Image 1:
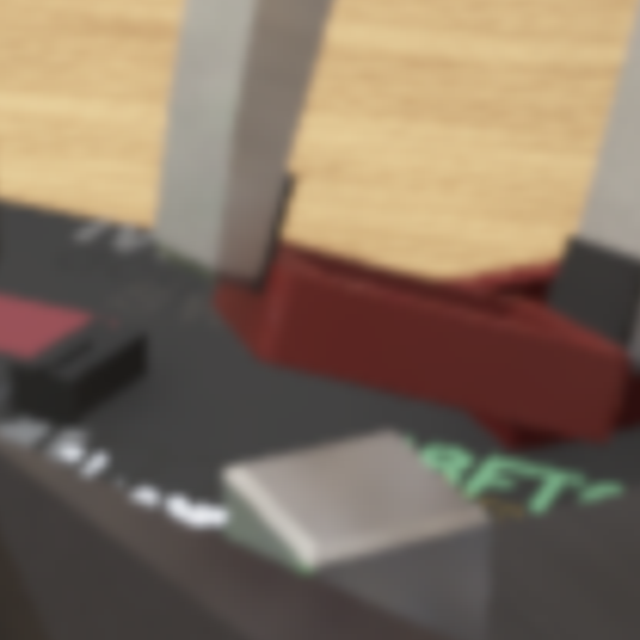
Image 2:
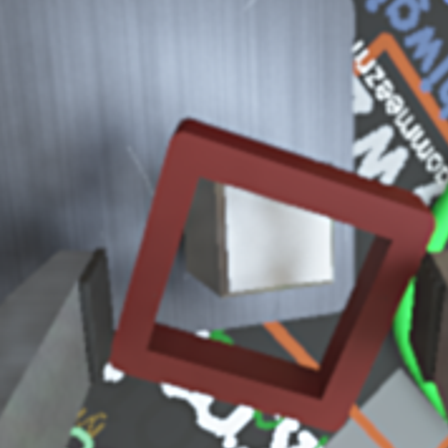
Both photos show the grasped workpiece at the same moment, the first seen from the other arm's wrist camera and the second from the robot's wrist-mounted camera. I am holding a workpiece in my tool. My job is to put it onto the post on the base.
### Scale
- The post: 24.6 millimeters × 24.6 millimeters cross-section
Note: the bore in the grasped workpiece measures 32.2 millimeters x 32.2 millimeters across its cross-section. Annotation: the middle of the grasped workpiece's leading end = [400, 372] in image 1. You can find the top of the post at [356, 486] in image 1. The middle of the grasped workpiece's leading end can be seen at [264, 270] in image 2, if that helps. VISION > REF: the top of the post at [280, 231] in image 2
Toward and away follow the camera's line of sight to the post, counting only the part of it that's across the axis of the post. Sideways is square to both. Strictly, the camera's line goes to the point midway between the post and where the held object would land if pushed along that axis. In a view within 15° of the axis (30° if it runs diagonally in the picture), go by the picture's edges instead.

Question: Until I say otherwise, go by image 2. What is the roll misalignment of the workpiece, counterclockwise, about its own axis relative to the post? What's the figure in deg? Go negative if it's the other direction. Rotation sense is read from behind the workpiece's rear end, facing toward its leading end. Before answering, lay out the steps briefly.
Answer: Across its leading end, its midline runs from [146, 234] to [378, 306]
Matched to the post, that would run from [142, 270] to [387, 270]
So it's rolled about 19° clockwise
Final answer: -19
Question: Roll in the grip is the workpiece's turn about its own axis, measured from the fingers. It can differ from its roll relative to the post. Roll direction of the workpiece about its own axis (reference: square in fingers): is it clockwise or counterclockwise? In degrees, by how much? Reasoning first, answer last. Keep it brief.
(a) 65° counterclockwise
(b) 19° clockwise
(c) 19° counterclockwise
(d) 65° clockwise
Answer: Across its leading end, its midline runs from [146, 234] to [378, 306]
Square in the fingers, that would run from [142, 270] to [387, 270]
So it's rolled about 19° clockwise
Final answer: b
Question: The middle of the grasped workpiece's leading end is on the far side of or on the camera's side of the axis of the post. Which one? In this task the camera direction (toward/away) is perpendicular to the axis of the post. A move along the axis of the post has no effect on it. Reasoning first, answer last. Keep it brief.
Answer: Image 2: leading end at [264, 270], post at [280, 231]
Image 1: leading end at [400, 372], post at [356, 486]
Let g be the gap along the axis, d the offset away from image 2's camera, and s the offset downward in image 2
s ≈ 7.8 mm
In image 2 it looks 0.1 mm out along the axis: 0.41 g + 0.91 d - 0.06 s = 0.1
In image 1 it looks 14.2 mm out along the axis: 0.87 g + 0.02 d + 0.48 s = 14.2
Solving: g = 12.1 mm, d = -4.8 mm
Final answer: camera's side
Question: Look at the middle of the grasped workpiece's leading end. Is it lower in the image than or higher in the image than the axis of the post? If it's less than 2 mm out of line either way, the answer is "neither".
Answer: lower
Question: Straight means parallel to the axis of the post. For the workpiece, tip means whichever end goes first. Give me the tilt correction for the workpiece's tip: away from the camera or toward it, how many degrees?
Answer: Toward the camera, 14°
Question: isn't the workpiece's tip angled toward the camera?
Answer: no
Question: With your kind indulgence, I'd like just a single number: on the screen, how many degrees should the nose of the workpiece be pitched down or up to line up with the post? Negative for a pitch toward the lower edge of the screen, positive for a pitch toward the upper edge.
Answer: -19°
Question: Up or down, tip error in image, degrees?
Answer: Up 19°
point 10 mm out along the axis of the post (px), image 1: [358, 413]
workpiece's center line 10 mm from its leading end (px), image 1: [421, 295]
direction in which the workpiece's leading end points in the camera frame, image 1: [-0.27, 0.96, 0.03]
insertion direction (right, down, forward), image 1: [-0.04, 0.93, 0.36]
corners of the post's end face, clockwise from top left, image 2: [225, 179], [329, 171], [330, 278], [230, 291]
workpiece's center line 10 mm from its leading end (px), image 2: [265, 294]
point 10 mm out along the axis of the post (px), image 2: [300, 240]
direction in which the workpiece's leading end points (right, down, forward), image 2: [0.00, -0.45, 0.89]
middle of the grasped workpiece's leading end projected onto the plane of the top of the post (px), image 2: [242, 258]
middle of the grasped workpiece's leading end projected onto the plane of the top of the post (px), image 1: [397, 457]
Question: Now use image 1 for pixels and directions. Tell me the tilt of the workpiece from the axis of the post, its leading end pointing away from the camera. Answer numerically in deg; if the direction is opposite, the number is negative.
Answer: -19
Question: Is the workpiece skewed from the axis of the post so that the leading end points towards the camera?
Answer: yes
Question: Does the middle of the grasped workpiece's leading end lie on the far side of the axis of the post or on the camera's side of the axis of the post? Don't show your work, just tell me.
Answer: far side
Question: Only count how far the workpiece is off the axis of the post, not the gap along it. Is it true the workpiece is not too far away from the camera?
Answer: No
